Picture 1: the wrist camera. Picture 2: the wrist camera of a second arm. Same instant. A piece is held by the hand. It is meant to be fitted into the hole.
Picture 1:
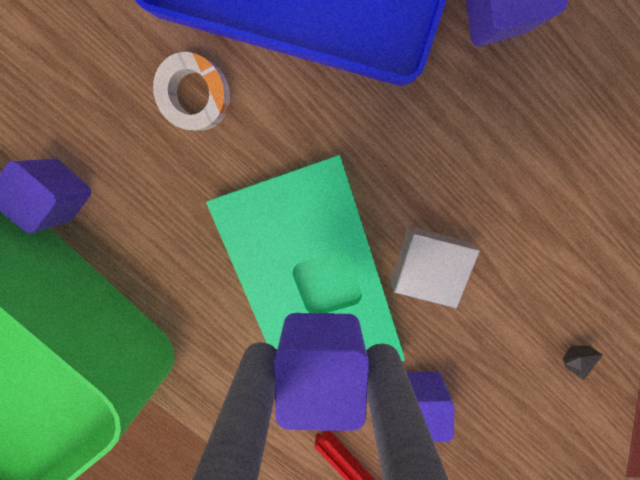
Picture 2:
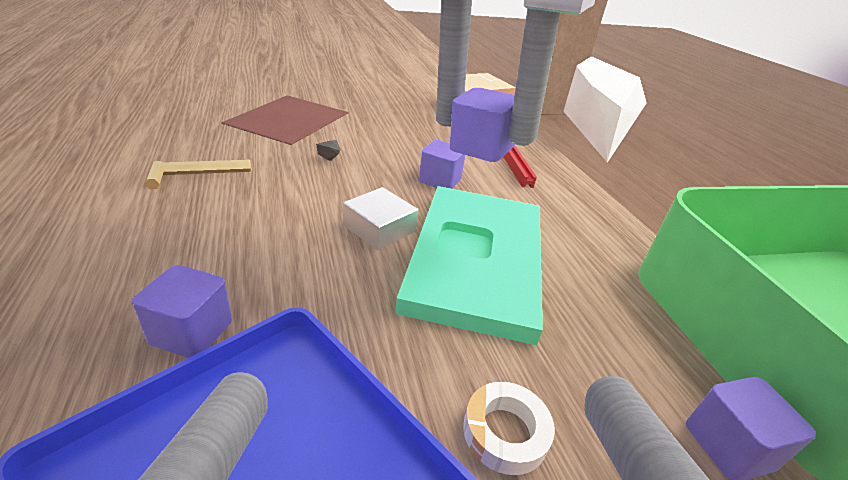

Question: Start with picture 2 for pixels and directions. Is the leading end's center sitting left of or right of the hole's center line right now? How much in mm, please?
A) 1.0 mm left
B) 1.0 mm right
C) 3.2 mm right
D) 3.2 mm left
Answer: A

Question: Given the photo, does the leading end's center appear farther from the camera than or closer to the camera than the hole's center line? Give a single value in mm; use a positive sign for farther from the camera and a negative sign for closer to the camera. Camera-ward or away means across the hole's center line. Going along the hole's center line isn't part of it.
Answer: -0.7

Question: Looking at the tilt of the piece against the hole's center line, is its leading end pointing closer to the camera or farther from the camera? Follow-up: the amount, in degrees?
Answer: Farther, 1.9 deg

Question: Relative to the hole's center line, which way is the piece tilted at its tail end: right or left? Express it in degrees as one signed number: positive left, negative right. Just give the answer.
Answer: 4.4

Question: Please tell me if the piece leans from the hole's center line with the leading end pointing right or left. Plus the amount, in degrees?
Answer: Right, 4.4 deg

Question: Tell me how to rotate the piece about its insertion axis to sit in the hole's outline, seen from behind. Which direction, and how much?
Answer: Counterclockwise, 19.6 degrees

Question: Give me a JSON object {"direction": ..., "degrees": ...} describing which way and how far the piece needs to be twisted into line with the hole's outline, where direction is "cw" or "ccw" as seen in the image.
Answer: {"direction": "ccw", "degrees": 19.6}

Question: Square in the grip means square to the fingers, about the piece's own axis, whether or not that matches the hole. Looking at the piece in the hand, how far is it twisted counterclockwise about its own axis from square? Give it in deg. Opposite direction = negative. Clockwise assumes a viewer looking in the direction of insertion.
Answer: -0.4
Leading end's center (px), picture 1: [321, 347]
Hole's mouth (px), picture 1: [327, 284]
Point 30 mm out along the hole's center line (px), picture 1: [324, 310]
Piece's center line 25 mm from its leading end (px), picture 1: [321, 390]
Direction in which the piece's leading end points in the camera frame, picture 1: [0.01, -0.22, 0.97]
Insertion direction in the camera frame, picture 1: [0.07, -0.28, 0.96]
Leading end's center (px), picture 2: [482, 146]
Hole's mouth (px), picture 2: [465, 239]
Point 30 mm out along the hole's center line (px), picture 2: [474, 196]
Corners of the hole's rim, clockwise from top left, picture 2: [443, 219], [494, 229], [490, 260], [434, 249]
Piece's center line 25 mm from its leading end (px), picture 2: [487, 99]
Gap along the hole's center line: 60.6 mm
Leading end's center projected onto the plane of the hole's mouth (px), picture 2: [464, 239]
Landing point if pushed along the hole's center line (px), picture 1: [328, 282]

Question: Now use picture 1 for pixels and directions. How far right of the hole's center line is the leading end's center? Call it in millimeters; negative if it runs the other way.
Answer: 0.7
